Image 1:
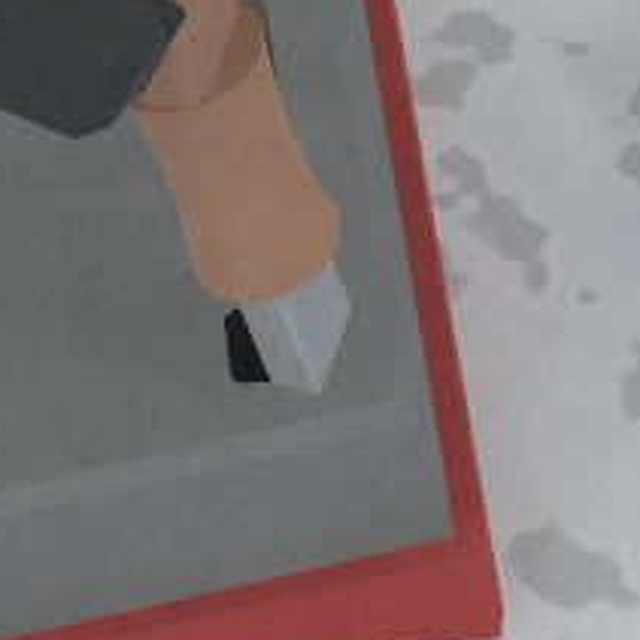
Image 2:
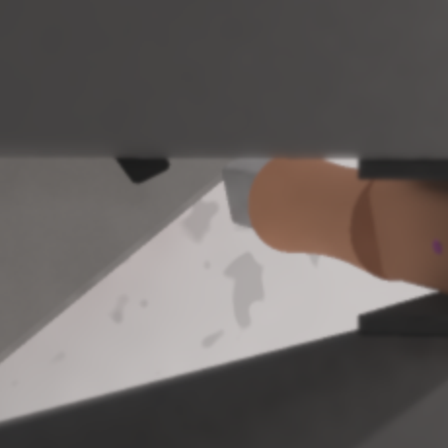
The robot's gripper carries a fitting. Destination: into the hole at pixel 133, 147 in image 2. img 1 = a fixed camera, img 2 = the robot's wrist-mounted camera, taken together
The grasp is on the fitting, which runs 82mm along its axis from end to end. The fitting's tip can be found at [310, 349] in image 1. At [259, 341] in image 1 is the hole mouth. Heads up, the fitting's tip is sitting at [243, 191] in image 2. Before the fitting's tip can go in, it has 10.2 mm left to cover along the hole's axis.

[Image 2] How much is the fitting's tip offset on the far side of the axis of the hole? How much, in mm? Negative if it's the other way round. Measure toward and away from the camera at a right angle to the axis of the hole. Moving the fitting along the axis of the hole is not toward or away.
12.5
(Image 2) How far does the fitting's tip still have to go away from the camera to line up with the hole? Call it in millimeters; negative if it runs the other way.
-12.5
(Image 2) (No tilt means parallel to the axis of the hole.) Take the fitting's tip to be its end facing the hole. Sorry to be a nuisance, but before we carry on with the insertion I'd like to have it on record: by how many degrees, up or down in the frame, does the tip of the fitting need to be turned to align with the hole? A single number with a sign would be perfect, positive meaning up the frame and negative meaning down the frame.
-3°
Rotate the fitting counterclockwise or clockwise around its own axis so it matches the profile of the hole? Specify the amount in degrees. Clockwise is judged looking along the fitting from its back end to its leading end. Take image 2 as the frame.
23 degrees counterclockwise
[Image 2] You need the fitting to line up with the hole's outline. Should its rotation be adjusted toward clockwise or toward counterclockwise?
It should be adjusted toward counterclockwise.
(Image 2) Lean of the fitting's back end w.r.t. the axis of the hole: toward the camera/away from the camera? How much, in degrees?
3 degrees toward
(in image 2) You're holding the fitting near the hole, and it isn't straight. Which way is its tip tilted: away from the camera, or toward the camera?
away
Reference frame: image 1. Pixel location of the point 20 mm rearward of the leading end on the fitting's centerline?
[252, 210]
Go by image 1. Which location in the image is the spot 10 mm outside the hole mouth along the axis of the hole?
[237, 273]
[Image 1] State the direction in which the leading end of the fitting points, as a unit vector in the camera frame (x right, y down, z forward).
[0.22, 0.71, 0.67]
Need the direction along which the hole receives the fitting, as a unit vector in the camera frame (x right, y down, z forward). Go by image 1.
[0.16, 0.73, 0.66]
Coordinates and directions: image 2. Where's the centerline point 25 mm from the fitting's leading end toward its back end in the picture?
[331, 210]
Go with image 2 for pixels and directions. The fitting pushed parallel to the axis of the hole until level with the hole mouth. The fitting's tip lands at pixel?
[209, 187]
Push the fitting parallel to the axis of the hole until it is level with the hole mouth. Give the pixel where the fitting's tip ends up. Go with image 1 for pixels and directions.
[331, 419]
